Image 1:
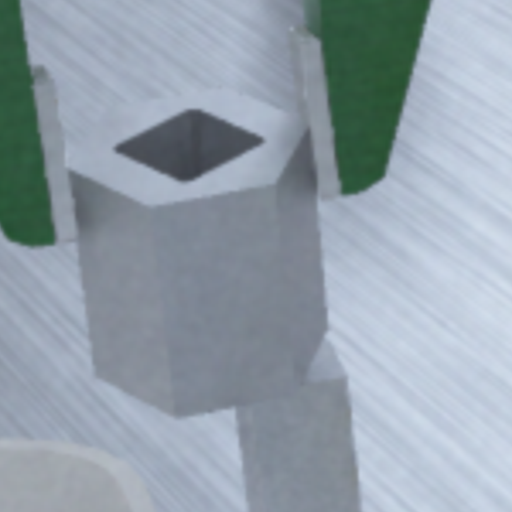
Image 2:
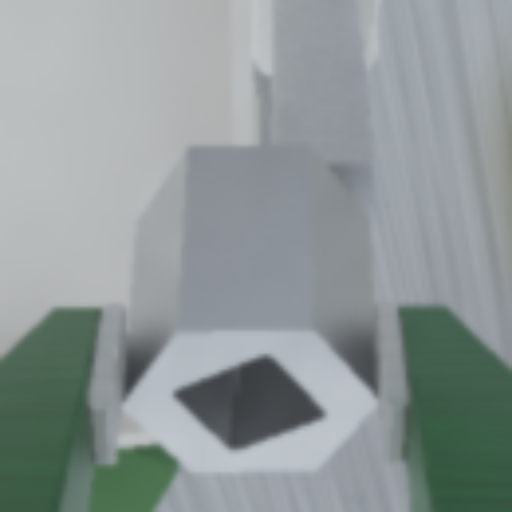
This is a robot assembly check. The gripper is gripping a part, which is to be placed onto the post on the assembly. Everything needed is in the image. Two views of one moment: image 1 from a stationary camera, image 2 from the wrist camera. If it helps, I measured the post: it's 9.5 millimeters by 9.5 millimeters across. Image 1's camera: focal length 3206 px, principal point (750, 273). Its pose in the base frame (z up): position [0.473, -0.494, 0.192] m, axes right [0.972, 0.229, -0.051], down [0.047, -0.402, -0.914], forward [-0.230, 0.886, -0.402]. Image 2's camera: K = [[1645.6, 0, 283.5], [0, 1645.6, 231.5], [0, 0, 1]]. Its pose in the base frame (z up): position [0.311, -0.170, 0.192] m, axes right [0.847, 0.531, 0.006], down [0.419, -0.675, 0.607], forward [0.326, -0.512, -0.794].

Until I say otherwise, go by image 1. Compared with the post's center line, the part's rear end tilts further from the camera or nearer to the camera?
nearer

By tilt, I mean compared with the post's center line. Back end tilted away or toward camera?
toward

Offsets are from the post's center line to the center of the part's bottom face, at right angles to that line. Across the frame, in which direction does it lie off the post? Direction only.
left

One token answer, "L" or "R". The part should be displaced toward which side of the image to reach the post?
R

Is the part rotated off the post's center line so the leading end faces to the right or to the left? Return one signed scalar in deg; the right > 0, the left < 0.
-1

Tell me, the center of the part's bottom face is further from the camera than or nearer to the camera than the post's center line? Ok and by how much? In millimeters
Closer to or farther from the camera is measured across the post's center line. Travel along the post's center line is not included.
nearer, 0.7 mm

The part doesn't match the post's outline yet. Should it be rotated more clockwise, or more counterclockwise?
It should be rotated more clockwise.

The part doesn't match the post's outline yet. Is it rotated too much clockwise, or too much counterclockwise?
It's rotated too much counterclockwise.
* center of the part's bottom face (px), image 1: (213, 355)
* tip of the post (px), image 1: (287, 365)
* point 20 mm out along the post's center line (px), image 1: (262, 163)
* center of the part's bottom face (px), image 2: (252, 217)
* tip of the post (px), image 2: (322, 204)
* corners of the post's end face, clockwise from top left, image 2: (272, 163), (374, 163), (371, 244), (272, 245)
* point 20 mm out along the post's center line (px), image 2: (328, 345)
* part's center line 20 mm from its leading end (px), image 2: (250, 385)
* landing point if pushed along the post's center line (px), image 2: (253, 203)
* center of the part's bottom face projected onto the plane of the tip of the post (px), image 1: (216, 377)
